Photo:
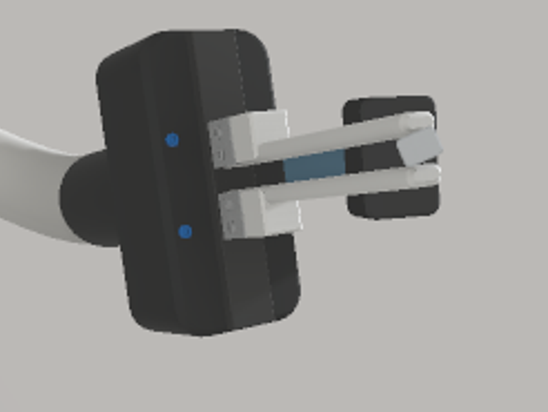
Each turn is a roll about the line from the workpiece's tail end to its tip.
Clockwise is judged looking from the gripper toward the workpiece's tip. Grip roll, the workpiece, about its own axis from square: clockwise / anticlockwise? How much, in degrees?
clockwise, 16.5°
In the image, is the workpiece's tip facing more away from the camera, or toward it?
toward
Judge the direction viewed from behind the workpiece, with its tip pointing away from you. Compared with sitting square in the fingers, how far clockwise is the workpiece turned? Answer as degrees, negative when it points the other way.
16.5
